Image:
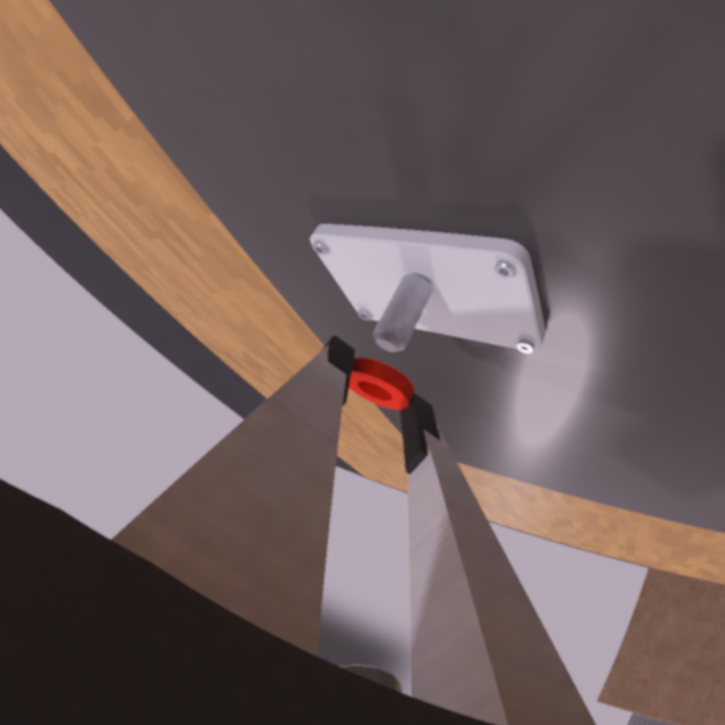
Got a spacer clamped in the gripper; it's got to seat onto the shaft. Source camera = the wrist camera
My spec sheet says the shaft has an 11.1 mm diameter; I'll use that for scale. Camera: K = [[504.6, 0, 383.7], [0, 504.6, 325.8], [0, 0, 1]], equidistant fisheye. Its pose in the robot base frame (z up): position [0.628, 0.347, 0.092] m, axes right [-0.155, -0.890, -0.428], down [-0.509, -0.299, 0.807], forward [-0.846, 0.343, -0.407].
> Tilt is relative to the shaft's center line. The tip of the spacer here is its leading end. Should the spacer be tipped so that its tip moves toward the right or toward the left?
Its tip should move toward the right.
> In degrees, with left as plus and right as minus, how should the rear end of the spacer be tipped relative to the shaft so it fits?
+1.9°
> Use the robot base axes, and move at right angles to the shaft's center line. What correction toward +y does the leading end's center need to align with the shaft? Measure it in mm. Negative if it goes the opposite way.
3
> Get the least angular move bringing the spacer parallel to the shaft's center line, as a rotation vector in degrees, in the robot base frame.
[-3, -2, 0]
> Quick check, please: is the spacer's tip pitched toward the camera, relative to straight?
No
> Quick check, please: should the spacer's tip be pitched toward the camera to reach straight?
Yes
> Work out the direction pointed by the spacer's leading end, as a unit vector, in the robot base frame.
[-0.03, 0.05, -1.00]
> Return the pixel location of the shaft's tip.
(386, 345)
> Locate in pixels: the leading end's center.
(381, 376)
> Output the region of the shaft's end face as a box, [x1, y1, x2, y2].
[375, 338, 396, 351]
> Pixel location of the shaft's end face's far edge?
(384, 349)
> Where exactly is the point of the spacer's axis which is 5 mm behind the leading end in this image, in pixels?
(374, 390)
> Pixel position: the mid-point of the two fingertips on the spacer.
(377, 379)
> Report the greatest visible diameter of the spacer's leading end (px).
71 px
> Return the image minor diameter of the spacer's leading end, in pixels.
26 px
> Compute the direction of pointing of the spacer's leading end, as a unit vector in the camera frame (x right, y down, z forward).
[0.39, -0.81, 0.45]
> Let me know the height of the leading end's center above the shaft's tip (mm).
10 mm
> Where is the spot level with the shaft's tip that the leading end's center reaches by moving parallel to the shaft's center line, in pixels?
(395, 349)
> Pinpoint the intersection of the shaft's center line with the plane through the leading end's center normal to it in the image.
(372, 372)
